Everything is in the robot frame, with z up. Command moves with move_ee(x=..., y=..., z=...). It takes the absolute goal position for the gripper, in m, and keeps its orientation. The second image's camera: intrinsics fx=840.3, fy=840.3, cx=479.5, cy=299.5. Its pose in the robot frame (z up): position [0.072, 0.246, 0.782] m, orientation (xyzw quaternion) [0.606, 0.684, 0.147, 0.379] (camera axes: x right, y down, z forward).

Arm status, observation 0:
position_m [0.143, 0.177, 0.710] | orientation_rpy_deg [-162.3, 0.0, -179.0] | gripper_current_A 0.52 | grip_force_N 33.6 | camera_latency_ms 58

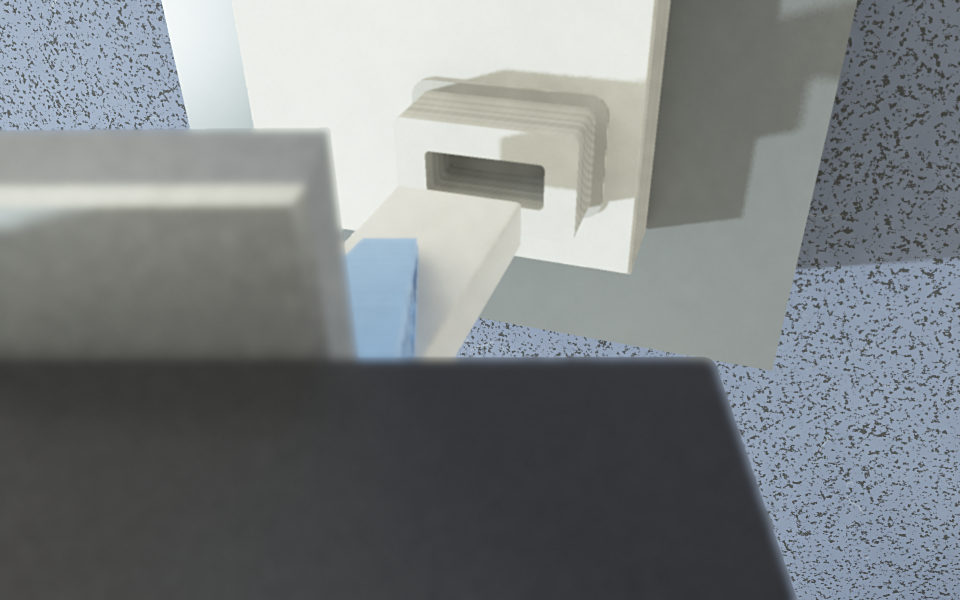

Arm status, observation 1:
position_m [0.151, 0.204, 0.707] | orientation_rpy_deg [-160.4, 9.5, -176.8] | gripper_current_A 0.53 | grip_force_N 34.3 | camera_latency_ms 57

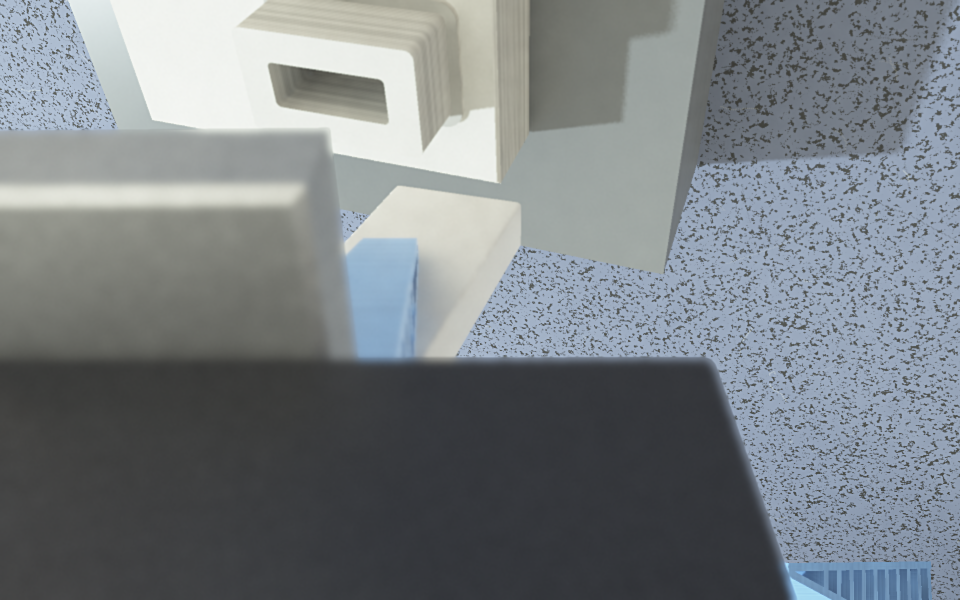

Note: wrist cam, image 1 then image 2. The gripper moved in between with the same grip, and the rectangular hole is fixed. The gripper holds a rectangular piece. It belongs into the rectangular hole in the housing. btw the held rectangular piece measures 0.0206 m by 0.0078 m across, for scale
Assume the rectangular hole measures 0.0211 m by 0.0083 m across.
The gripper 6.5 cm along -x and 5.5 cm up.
move_ee(x=0.086, y=0.204, z=0.762)
